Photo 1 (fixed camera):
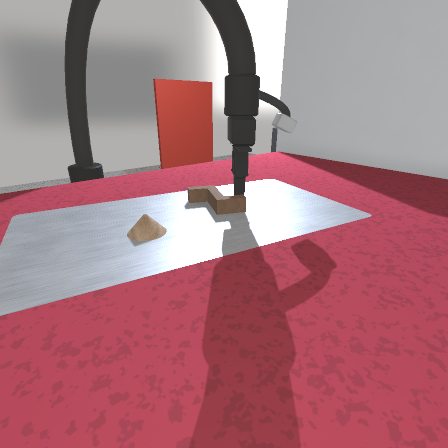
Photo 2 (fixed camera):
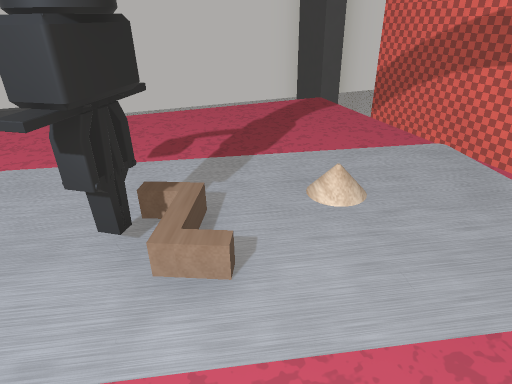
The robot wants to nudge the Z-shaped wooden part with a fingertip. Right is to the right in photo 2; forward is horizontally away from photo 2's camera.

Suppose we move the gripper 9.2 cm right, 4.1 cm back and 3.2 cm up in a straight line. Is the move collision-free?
No
